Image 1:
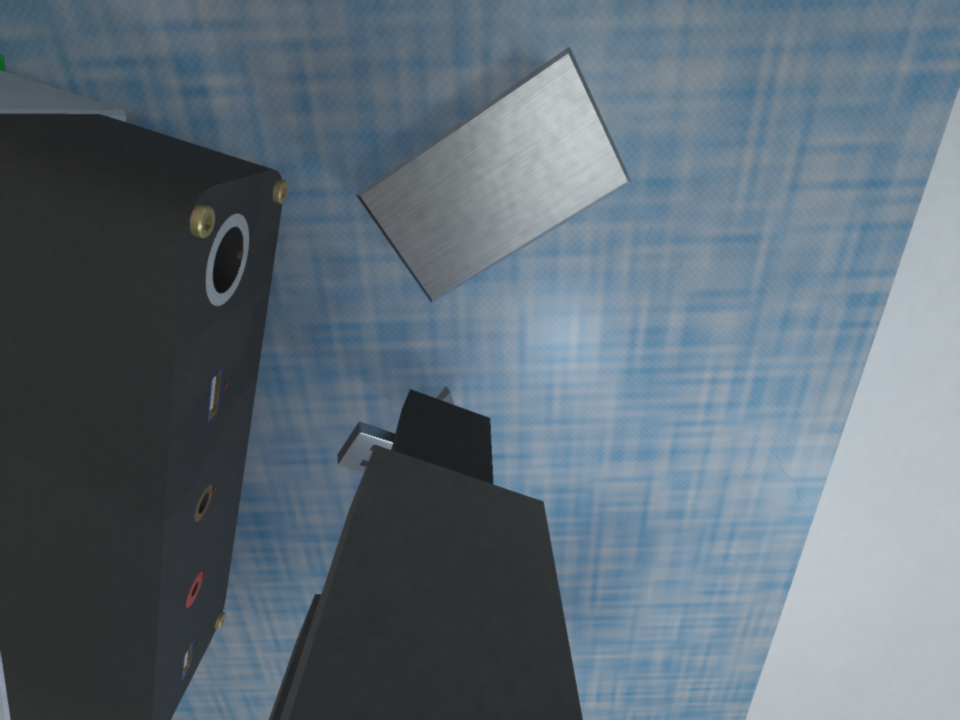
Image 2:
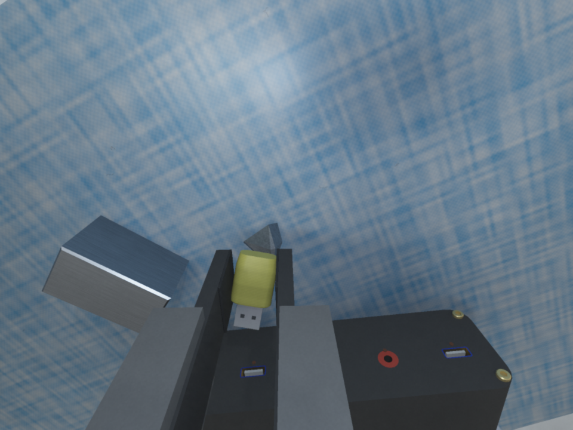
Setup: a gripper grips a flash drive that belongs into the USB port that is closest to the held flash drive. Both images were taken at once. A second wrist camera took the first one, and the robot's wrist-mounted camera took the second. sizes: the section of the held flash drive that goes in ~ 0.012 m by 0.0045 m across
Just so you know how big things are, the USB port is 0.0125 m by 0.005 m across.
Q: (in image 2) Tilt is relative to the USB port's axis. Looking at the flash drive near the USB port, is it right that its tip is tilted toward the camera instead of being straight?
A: Yes

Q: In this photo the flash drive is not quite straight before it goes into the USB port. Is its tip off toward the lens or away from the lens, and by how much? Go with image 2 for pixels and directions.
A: Toward the lens, 13°

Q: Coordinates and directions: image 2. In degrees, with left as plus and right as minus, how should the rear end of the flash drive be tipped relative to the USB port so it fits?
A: +20°

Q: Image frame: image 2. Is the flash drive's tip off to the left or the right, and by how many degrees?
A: The left, 20°

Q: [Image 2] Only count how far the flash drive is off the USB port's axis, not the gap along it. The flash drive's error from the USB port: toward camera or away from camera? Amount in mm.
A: Toward camera, 2.8 mm.

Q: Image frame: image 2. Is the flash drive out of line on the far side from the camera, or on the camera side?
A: On the camera side, 2.8 mm.

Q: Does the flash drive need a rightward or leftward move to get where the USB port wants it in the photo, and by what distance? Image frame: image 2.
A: Leftward, 1.7 mm

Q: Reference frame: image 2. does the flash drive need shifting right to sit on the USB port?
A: no

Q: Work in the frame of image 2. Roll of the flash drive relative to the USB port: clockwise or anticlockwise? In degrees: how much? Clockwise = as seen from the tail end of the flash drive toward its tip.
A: clockwise, 1°
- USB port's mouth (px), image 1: [214, 396]
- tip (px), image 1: [348, 443]
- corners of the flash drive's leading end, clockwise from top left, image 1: [358, 420], [360, 432], [337, 466], [336, 454]
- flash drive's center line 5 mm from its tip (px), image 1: [366, 449]
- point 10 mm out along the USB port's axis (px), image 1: [256, 406]
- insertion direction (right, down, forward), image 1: [-0.95, -0.27, -0.14]
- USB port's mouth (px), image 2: [253, 371]
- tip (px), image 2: [246, 325]
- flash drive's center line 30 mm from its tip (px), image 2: [257, 264]
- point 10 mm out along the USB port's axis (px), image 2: [250, 358]
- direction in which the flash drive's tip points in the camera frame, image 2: [-0.17, 0.98, 0.13]
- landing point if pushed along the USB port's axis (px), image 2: [257, 375]
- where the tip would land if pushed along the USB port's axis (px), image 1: [209, 408]

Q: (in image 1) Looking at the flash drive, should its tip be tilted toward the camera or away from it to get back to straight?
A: away
